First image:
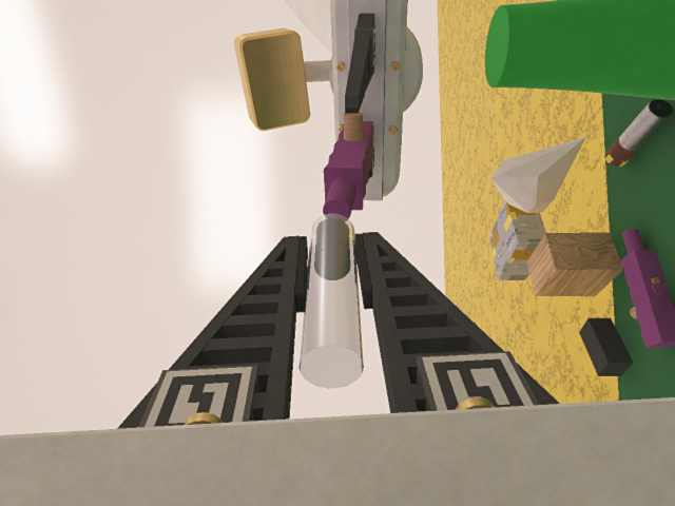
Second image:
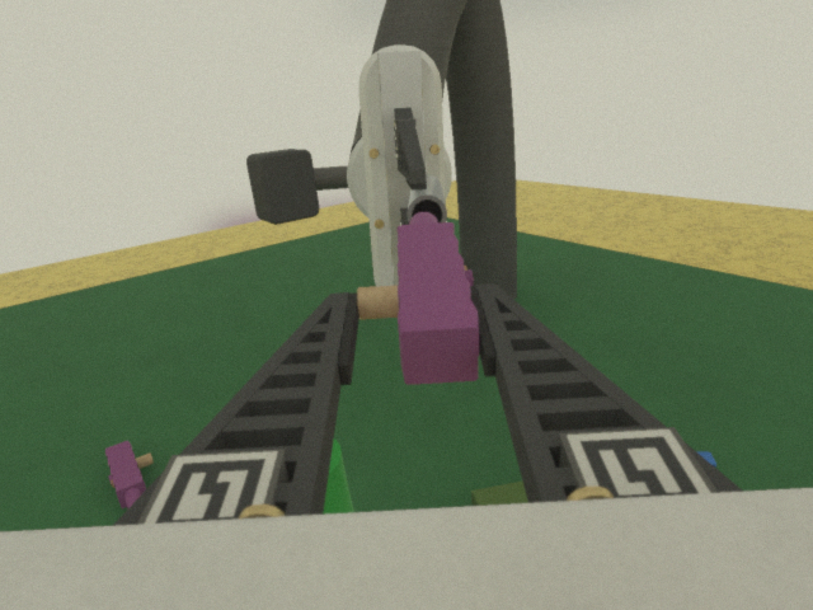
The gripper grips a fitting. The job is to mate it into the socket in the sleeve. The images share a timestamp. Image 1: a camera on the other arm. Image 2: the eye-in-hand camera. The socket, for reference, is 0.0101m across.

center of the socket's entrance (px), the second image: [427, 215]
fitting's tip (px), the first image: [336, 211]
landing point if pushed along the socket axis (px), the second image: [423, 219]
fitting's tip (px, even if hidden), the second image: [423, 225]
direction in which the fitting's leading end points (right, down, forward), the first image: [-0.14, 0.54, -0.83]
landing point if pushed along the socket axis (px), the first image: [336, 229]
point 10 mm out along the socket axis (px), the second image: [427, 221]
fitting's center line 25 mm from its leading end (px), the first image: [346, 180]

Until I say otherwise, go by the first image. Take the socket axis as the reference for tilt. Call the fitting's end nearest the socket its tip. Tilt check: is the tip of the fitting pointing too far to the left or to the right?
left

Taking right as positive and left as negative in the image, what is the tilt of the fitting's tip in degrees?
-8.3°
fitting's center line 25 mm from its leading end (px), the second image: [427, 256]

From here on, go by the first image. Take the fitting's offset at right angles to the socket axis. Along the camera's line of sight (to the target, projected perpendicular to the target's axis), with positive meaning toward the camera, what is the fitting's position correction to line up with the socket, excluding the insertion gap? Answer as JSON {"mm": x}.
{"mm": -1.3}

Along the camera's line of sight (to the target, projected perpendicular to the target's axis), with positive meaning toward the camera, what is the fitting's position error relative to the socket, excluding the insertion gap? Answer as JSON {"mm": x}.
{"mm": 1.3}
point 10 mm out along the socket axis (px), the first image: [332, 216]
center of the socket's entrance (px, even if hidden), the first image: [332, 232]

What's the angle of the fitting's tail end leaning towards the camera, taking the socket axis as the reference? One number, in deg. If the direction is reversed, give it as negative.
-2.0

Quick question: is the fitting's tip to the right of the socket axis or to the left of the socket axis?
right

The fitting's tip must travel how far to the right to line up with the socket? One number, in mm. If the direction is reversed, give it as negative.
-1.2
